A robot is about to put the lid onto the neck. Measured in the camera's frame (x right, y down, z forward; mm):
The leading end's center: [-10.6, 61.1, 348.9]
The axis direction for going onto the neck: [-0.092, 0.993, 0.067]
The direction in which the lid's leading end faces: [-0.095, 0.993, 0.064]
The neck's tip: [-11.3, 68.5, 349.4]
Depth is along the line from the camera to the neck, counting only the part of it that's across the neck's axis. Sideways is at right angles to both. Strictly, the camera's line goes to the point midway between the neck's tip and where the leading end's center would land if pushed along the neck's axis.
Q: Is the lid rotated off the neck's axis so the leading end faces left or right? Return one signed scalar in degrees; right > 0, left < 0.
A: 0

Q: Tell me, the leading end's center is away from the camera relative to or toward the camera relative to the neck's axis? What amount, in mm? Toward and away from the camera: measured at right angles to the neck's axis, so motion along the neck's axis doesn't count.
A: 0.0 mm

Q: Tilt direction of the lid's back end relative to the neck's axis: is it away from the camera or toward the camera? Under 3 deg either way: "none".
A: none
